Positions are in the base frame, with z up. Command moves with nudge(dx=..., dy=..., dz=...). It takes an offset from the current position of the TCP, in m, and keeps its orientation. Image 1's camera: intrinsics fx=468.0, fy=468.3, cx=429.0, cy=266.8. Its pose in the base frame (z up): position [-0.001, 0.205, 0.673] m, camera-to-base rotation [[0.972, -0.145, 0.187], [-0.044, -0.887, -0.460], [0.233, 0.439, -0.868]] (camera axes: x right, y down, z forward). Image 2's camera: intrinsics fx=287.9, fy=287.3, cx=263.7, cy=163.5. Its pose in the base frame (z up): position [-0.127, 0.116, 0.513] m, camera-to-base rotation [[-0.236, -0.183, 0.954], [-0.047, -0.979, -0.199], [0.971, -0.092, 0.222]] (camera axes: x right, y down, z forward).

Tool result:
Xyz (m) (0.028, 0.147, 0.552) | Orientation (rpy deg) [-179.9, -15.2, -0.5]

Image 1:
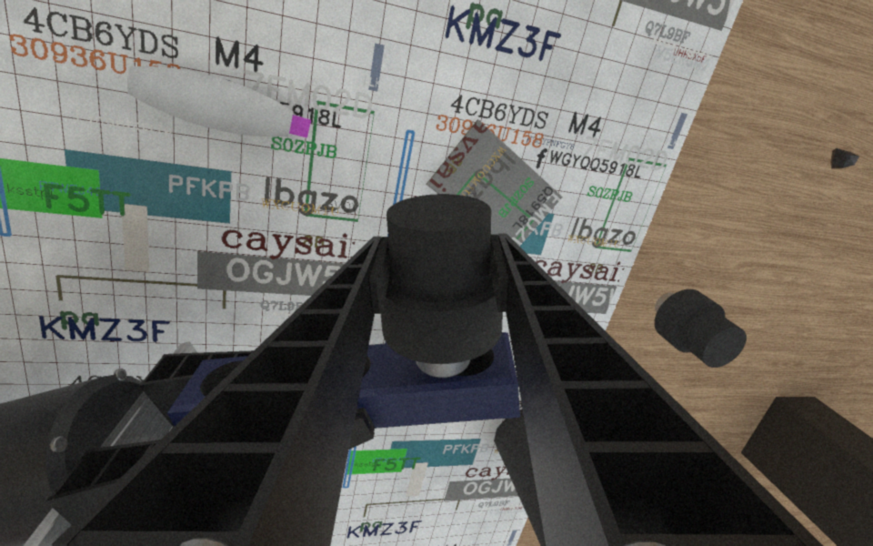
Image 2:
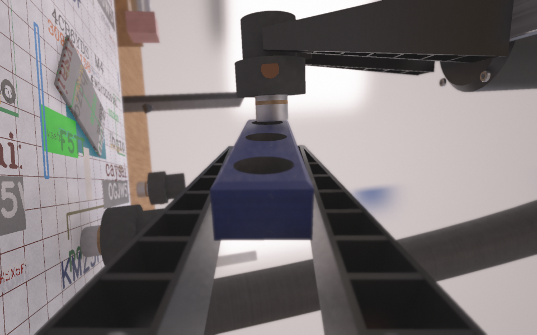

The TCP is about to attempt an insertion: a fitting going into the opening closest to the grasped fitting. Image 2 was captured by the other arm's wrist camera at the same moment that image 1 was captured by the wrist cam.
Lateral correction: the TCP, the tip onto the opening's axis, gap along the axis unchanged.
nudge(dx=0.008, dy=0.001, dz=-0.001)
